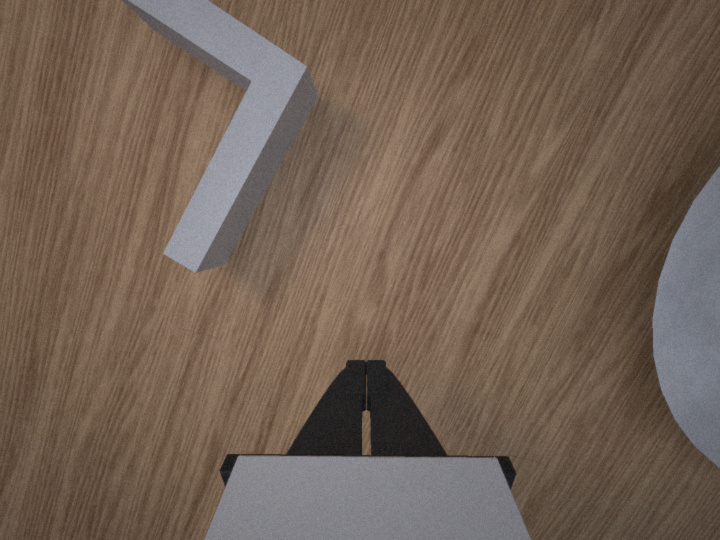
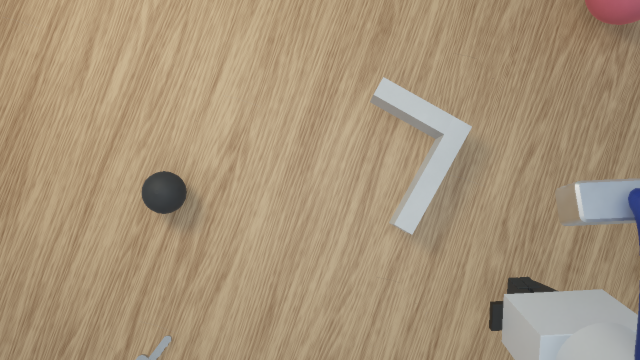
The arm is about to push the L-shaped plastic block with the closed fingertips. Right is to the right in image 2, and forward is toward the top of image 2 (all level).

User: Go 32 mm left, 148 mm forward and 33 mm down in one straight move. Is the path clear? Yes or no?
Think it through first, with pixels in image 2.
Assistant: Path of the gripper's tip: (518, 283) to (466, 123)
Height above the table: 44 mm to 12 mm
After 132 mm, a finger hits the L-shaped plastic block at (462, 143).
Answer: No
